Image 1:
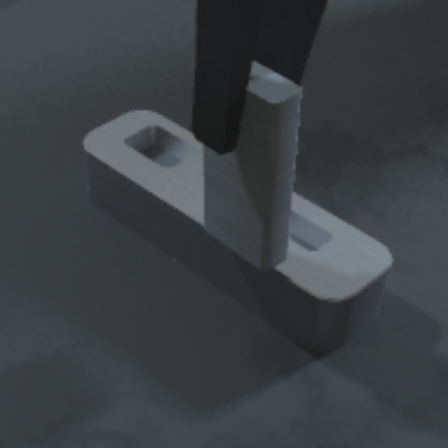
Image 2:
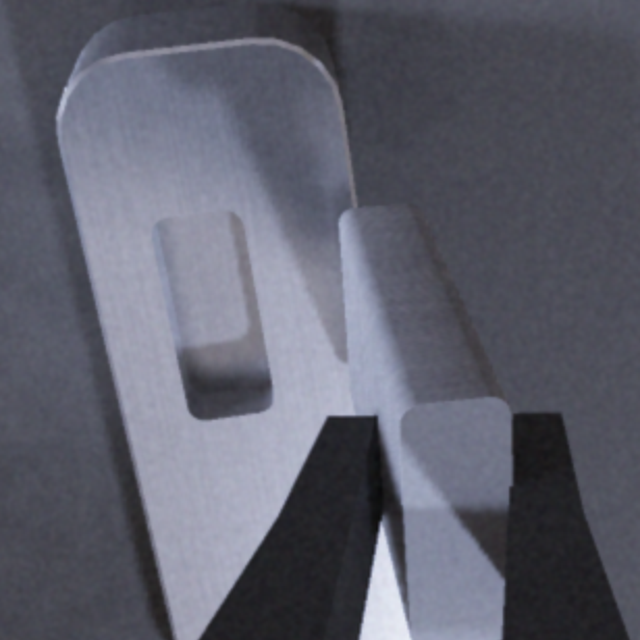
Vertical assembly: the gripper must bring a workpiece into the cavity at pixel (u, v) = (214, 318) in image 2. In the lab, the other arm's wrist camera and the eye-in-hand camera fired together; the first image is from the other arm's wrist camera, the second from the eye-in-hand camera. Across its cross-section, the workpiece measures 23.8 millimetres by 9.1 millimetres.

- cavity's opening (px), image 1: (289, 223)
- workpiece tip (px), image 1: (245, 242)
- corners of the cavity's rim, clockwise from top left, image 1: (244, 211), (268, 196), (336, 236), (313, 253)
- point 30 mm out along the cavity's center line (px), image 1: (303, 125)
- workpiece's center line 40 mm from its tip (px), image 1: (249, 102)
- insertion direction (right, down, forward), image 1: [-0.02, 0.62, 0.78]
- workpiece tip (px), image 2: (386, 308)
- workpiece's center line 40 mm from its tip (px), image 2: (446, 490)
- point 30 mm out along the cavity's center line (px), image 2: (209, 443)
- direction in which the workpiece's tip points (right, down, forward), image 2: [-0.24, -0.43, 0.87]
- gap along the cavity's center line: 4.2 mm
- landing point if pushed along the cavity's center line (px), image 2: (383, 294)
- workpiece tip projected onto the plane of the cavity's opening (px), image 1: (244, 255)
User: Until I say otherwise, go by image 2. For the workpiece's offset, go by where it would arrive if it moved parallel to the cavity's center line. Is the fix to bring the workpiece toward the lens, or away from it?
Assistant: Away from the lens, 1.4 mm.
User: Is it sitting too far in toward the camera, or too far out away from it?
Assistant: Too far in toward the camera
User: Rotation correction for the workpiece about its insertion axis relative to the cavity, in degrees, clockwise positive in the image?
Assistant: -4
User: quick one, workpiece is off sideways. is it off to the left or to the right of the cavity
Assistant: to the right
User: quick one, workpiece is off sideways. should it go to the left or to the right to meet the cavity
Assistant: to the left
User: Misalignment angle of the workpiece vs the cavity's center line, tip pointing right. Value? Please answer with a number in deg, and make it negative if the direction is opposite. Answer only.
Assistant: -3
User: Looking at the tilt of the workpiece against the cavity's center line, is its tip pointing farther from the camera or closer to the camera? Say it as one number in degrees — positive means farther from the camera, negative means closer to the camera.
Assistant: -1
